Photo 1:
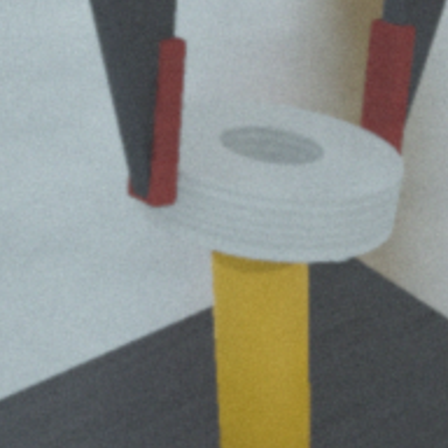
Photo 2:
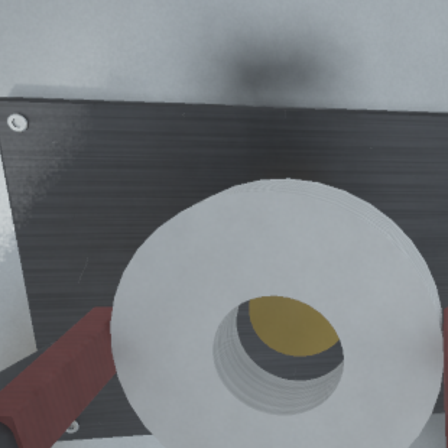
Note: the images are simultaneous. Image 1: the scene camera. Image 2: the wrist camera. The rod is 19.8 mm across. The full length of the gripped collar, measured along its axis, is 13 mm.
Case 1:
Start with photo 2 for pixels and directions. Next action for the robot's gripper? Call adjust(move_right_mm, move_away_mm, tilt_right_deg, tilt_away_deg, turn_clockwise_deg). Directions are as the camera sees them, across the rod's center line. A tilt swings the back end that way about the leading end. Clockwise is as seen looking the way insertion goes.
adjust(1.4, -0.1, 13, 0, 0)
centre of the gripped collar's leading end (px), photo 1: [262, 205]
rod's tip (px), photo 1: [259, 246]
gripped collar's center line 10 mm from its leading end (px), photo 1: [270, 159]
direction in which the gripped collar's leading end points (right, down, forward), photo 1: [-0.19, 0.92, 0.33]
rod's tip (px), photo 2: [301, 309]
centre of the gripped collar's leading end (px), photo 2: [295, 328]
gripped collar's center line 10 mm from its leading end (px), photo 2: [282, 349]
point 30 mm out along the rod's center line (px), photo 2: [306, 374]
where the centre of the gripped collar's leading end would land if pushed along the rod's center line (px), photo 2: [294, 311]
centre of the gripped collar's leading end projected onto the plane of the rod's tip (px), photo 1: [264, 244]

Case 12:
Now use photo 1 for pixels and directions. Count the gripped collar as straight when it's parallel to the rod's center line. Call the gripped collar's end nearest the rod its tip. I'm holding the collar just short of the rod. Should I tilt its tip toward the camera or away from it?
Away from the camera.

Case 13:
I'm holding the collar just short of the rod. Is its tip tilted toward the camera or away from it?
Toward the camera.
